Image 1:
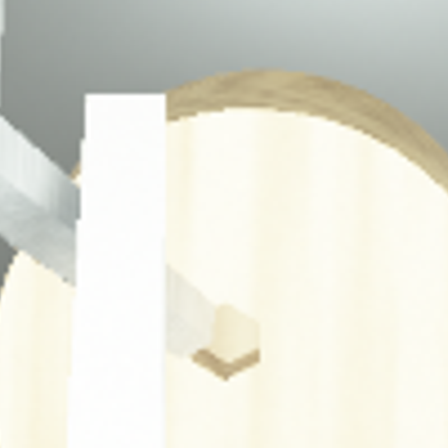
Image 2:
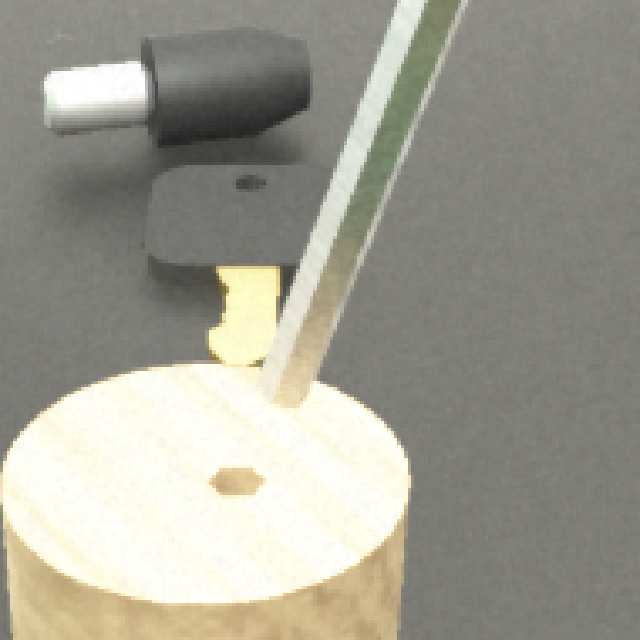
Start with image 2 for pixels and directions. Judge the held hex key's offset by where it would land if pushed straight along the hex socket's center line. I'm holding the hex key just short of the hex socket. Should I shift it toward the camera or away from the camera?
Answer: I should shift it away from the camera.
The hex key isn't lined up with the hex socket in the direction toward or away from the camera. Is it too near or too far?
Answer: Too near
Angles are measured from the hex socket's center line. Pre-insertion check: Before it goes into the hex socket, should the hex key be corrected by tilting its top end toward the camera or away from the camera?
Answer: Its top end should be tilted 11° away from the camera.
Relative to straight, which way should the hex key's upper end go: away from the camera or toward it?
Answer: Its upper end should go away from the camera.
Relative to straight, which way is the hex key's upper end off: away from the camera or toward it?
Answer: Its upper end is off toward the camera.
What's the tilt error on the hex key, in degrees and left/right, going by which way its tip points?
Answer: 14° left
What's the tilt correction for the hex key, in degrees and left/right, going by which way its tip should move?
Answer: 14° right
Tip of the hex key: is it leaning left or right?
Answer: Left.
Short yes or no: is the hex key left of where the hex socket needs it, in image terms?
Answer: No
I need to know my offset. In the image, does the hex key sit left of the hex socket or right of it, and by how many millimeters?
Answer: Right of it, 4 mm
